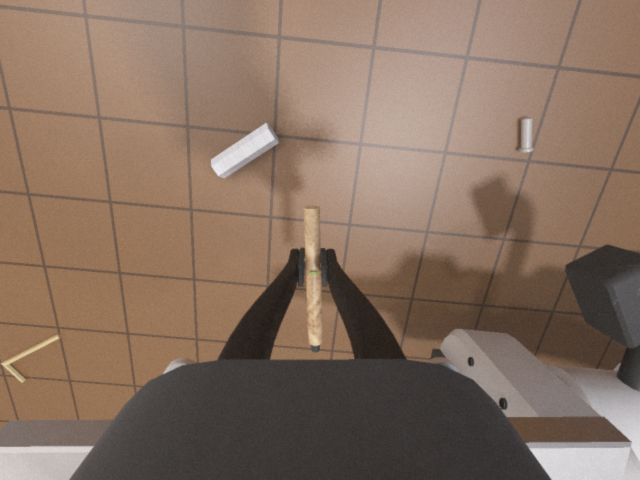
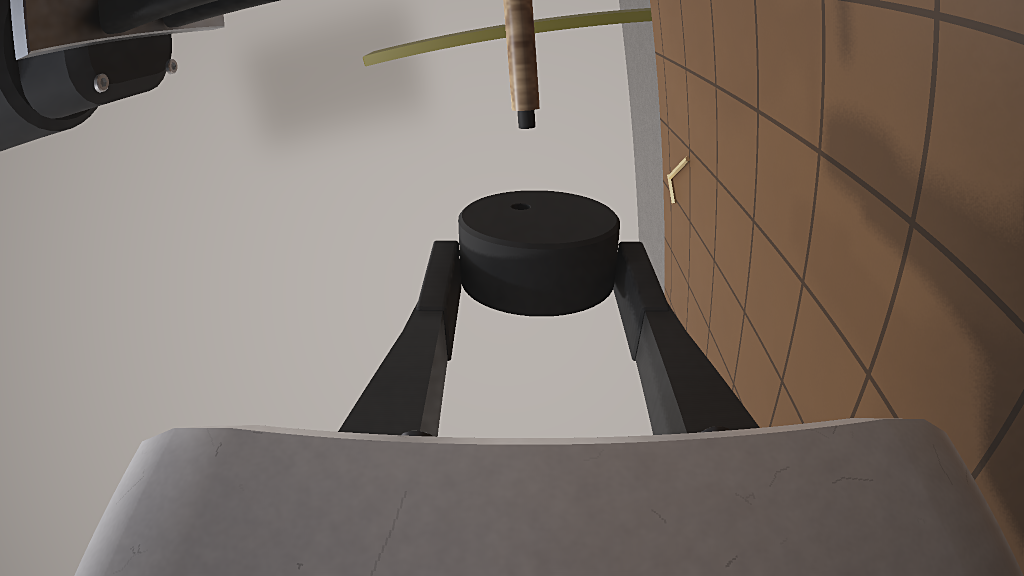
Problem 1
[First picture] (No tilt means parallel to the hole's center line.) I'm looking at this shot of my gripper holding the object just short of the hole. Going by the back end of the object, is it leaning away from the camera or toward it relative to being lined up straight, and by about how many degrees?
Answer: Toward the camera, 4°

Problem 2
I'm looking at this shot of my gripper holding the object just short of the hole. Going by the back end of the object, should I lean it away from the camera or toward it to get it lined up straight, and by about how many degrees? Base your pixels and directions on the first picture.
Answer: Away from the camera, 4°

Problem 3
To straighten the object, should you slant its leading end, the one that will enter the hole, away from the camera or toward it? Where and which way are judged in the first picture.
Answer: toward

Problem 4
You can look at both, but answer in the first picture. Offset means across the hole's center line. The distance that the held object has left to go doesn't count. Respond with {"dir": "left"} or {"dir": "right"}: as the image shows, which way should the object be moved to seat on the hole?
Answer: {"dir": "right"}

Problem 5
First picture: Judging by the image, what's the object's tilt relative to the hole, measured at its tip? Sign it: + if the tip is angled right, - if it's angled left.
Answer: 2°

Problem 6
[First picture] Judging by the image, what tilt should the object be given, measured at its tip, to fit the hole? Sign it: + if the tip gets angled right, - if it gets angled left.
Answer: -2°

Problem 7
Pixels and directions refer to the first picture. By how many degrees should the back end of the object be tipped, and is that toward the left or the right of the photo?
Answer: 2°, toward the right.

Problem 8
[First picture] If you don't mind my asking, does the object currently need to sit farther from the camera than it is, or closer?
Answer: closer

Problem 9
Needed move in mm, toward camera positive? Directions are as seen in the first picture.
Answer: 1 mm
